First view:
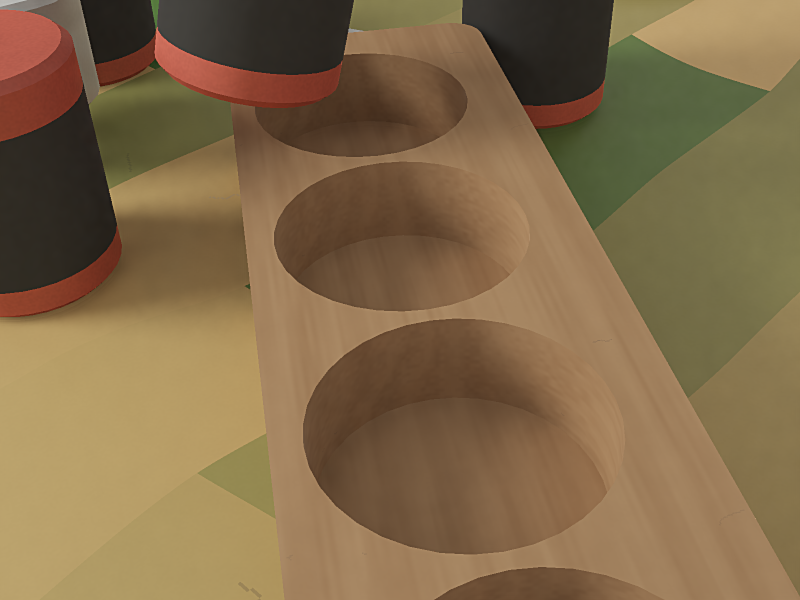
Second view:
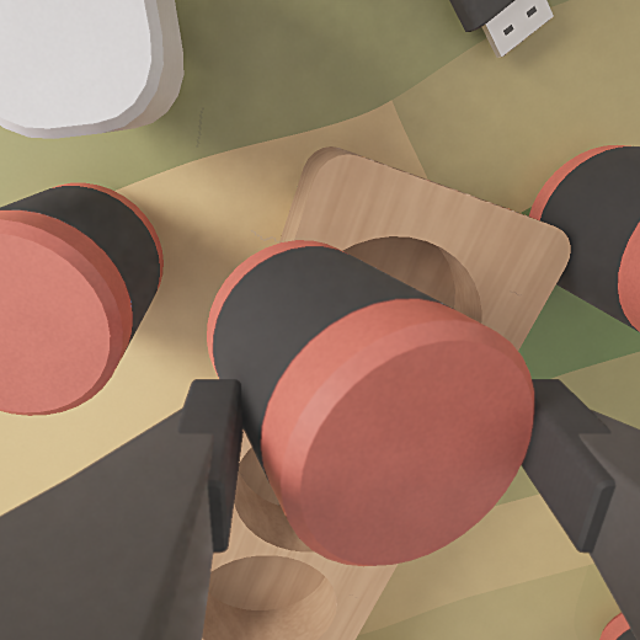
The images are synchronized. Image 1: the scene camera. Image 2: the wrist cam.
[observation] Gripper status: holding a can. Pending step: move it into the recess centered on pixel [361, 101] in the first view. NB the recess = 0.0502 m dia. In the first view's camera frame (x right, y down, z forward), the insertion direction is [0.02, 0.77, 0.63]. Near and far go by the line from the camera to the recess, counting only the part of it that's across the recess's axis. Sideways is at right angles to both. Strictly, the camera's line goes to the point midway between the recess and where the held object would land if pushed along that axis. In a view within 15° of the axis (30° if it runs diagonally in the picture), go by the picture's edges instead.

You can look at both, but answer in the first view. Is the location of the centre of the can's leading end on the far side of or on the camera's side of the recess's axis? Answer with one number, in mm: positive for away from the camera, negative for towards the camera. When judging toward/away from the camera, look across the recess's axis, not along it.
-3
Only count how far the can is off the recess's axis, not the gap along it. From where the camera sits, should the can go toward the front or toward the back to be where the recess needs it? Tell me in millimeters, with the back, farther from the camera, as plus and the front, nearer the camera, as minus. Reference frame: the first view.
+3 mm
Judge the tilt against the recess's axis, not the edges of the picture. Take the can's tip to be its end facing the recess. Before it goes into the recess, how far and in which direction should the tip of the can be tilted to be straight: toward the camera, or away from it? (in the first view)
6.8° away from the camera
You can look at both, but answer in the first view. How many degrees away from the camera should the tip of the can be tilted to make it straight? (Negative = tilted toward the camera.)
6.8°
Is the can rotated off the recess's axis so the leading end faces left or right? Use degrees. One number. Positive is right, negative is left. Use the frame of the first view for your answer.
-14.1
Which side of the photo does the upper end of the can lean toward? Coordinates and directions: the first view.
The right.
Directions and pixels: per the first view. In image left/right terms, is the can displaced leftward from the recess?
Yes
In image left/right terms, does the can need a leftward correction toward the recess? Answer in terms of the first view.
No
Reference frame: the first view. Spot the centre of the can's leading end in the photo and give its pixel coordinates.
x=246, y=74
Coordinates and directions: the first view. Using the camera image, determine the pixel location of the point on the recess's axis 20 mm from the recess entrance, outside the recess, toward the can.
x=357, y=21
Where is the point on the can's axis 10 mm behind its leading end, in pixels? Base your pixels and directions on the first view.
x=252, y=31
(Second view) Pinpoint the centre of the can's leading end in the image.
x=292, y=326
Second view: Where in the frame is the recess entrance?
x=385, y=333
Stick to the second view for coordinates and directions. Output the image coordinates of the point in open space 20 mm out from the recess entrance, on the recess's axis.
x=406, y=368
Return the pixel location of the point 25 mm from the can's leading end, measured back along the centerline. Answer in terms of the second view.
x=336, y=371
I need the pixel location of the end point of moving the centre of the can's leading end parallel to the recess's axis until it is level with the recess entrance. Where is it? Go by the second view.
x=289, y=310
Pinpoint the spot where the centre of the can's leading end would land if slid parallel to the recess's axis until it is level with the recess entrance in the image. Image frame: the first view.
x=252, y=115
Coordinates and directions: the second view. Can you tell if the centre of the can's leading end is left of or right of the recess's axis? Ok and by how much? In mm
20 mm left
